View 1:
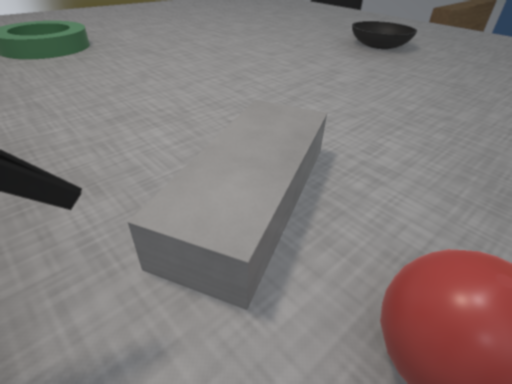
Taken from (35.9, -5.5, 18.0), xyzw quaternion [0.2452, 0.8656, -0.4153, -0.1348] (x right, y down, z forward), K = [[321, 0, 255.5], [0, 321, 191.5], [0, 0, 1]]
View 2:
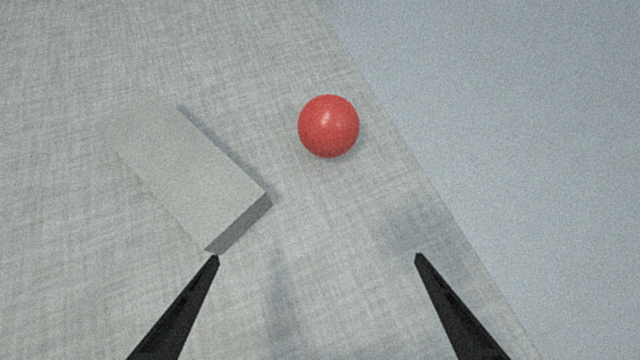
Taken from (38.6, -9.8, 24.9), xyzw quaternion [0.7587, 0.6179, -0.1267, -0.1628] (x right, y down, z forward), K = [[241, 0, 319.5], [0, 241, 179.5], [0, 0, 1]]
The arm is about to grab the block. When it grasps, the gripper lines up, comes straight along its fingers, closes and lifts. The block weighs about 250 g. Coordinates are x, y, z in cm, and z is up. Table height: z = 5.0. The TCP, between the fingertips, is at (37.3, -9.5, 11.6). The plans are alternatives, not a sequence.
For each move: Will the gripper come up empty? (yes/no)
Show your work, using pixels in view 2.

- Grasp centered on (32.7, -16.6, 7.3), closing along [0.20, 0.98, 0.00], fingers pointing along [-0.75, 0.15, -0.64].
Open fingertips: (141, 221) and (281, 220)
Their height above the table: 2.3 cm
Way in: clear.
The fingers overlap it by 1.9 cm from their tips.
They meet a corner or a slope.
That's too steep for friction to hold.
Answer: yes

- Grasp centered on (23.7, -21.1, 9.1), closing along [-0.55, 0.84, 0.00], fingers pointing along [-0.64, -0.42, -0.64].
Open fingertips: (77, 157) and (197, 84)
Their height above the table: 4.1 cm
Way in: clear.
Between the pads: nothing. They close 0.7 cm to the side of it.
Answer: yes

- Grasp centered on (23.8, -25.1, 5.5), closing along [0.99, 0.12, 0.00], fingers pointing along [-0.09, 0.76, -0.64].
Open fingertips: (121, 108) and (122, 201)
Their height above the table: 0.5 cm
Way in: clear.
The fingers overlap it by 0.6 cm from their tips.
They meet a corner or a slope.
That's too steep for friction to hold.
Answer: yes

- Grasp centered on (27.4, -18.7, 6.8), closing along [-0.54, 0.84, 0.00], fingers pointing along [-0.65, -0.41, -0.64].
Open fingertips: (128, 207) and (236, 131)
Their height above the table: 1.8 cm
Way in: clear.
The fingers overlap it by 2.8 cm from their tips.
Width at the pads: 5.7 cm
Once gripped, the pads press on it head-on.
Weight: about 250 g
Center of mass: (185, 166)
The pads can hold that.
Answer: no

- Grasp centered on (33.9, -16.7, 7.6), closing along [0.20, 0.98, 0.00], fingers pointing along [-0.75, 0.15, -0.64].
Open fingertips: (133, 236) and (280, 235)
Their height above the table: 2.6 cm
Way in: clear.
The fingers overlap it by 1.2 cm from their tips.
They meet a corner or a slope.
That's too steep for friction to hold.
Answer: yes

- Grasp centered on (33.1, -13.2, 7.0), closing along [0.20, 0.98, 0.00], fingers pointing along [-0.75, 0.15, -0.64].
Open fingertips: (189, 219) and (326, 218)
Their height above the table: 2.0 cm
Way in: a finger hits the block at (181, 223).
Answer: yes
